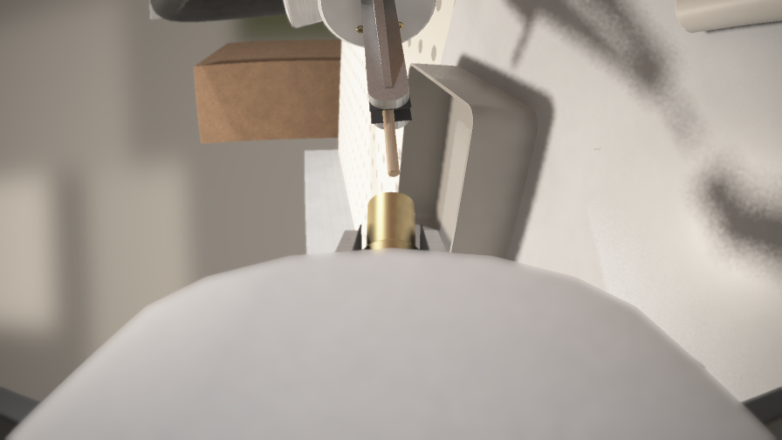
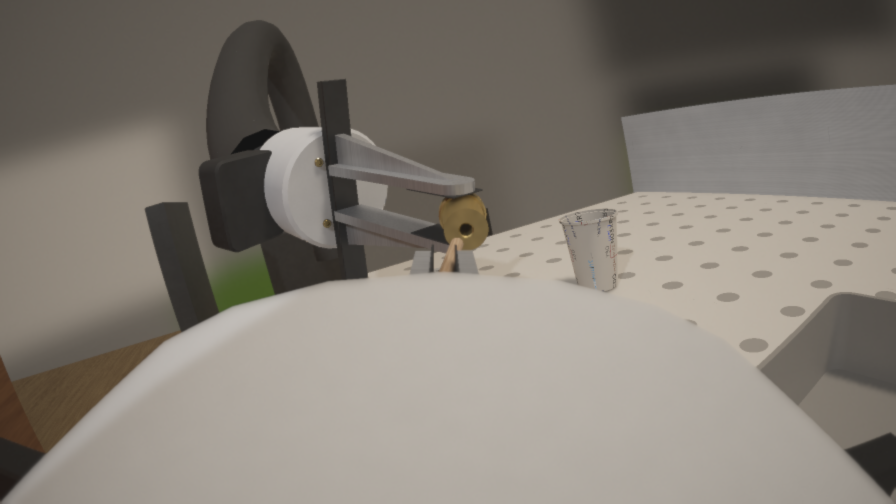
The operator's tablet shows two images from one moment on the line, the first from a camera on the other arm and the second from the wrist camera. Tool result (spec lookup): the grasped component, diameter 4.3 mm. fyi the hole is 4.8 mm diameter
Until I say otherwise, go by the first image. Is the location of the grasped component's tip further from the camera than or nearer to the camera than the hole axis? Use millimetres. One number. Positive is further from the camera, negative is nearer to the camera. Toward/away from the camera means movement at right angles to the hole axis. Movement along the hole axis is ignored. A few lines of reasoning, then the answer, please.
The first image: tip at (393, 174), hole at (391, 206)
The second image: tip at (457, 243), hole at (466, 230)
Let g be the gap along the axis, d the offset away from the first image's camera, and s the offset to the right in the first image
s ≈ 1.0 mm
In the first image it looks 11.0 mm out along the axis: 0.8 g - 0.6 d = 11.0
In the second image it looks -4.1 mm across the axis (right is positive): 0.98 d - 0.19 s = -4.1
Solving: g = 10.8 mm, d = -4.0 mm
Answer: -4.0
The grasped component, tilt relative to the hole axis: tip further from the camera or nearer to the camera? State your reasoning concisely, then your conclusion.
Tip at (393, 174)
20 mm back along its center line: (389, 130)
If it were straight, that would be at (393, 135)
The difference has a component of 5.8 px nearer to the camera
At about 1.93 px/mm, that's 5.8 / 1.93 = 3.0 mm
Its back end leans asin(3.0 / 20) = 9° that way, so its tip points further from the camera
Answer: Further
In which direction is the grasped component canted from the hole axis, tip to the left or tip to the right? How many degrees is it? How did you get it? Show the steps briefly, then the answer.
Tip at (393, 174)
20 mm back along its center line: (389, 130)
If it were straight, that would be at (393, 135)
The difference has a component of 3.8 px to the left
At about 2.65 px/mm, that's 3.8 / 2.65 = 1.4 mm
Its back end leans asin(1.4 / 20) = 4° that way, so its tip points to the right
Answer: Right, 4 deg
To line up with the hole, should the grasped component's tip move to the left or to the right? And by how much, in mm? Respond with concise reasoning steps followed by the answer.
Tip at (393, 174), hole at (391, 206)
Gap along the axis ≈ 10.8 mm
Pushed straight in, it lands at (393, 199)
Its miss has a component of 3.0 px to the right
Scale that way ≈ 2.99 px/mm
Offset = 3.0 / 2.99 = 1.0 mm
Answer: Left, 1.0 mm
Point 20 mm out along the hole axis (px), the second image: (471, 249)
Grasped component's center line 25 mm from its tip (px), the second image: (448, 267)
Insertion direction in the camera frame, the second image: [-0.04, -0.35, 0.94]
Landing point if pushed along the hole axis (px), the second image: (455, 233)
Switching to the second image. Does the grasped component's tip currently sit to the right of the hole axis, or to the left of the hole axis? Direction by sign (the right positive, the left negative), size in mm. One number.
-4.0
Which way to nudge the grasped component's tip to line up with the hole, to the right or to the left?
Right
